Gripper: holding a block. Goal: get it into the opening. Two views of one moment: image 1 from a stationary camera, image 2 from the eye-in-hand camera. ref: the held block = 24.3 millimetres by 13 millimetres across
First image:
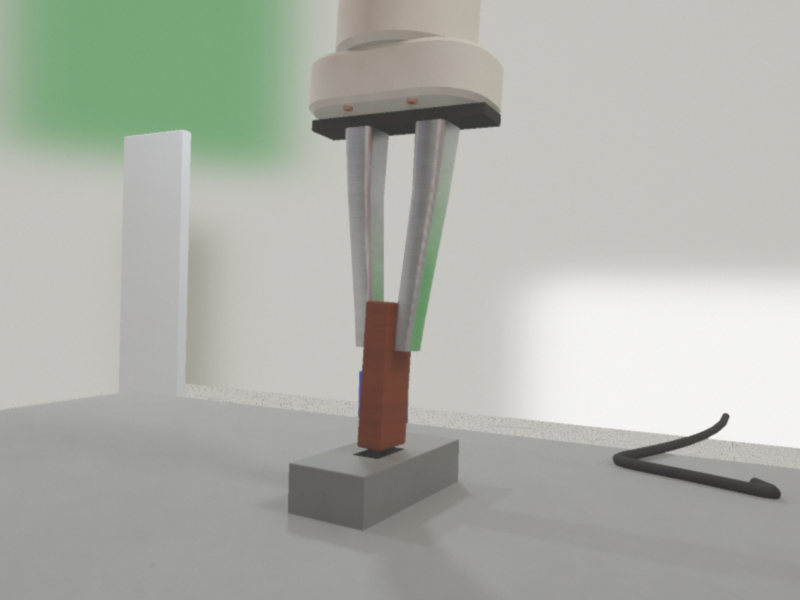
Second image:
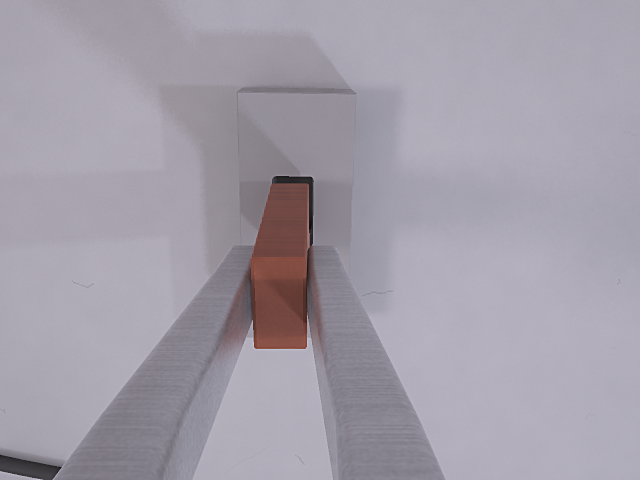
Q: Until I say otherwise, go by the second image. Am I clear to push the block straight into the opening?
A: No. Swing the block's back end 2° toward the viewer, pivoting on its tip. Move the block 1 mm to the right and 1 mm toward the viewer. Then slide it straight in.
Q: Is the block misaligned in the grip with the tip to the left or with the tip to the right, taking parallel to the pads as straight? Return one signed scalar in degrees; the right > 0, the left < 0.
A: 0
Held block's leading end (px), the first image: [381, 445]
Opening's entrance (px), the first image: [379, 451]
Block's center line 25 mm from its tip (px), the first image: [384, 393]
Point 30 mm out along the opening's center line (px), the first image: [380, 388]
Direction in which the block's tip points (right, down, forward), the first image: [-0.06, 1.00, -0.02]
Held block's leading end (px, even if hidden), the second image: [290, 216]
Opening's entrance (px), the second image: [292, 212]
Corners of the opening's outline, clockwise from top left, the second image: [271, 176], [313, 176], [312, 247], [272, 246]
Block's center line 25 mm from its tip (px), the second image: [287, 242]
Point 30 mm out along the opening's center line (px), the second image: [291, 238]
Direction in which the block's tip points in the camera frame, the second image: [0.00, -0.34, 0.94]
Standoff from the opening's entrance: 3 mm
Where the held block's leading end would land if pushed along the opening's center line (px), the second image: [290, 214]
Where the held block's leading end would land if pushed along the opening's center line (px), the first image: [381, 451]
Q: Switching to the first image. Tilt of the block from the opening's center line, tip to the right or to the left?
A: Left
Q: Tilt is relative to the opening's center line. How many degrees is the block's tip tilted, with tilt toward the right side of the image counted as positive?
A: -2°
